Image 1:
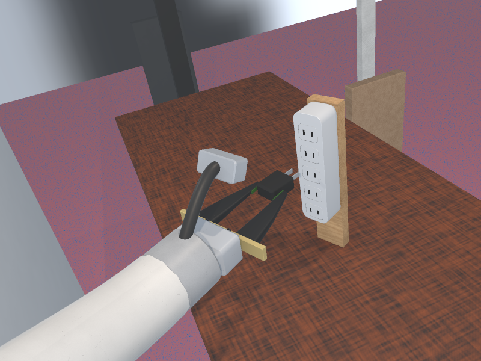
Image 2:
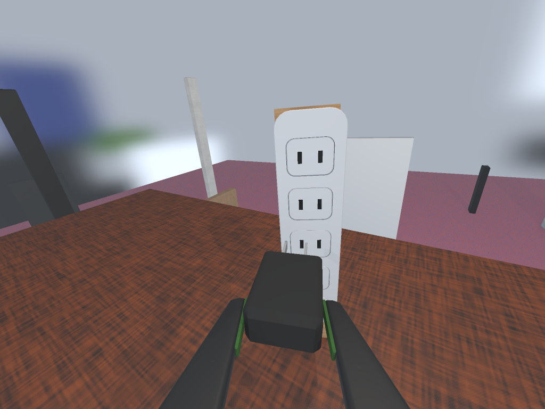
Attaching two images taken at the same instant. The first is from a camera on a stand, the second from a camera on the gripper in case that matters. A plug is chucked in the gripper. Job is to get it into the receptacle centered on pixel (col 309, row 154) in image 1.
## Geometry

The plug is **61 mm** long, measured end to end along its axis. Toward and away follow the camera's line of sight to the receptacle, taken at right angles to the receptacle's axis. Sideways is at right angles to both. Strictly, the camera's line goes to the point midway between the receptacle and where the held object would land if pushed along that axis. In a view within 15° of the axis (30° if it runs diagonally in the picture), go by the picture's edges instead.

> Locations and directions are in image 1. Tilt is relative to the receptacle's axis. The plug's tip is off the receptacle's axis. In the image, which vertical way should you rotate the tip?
Up
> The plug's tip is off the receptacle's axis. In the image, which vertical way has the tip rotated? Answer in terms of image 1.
Down
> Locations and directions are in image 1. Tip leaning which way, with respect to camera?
Toward the camera.
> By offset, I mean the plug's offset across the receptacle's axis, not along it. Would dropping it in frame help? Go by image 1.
No
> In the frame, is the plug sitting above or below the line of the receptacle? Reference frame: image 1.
Below
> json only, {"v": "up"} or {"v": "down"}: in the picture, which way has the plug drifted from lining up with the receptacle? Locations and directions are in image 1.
{"v": "down"}
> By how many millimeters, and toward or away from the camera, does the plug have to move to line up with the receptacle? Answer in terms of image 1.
20.9 mm toward the camera.
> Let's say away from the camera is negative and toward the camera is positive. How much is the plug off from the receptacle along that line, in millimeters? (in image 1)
-20.9 mm
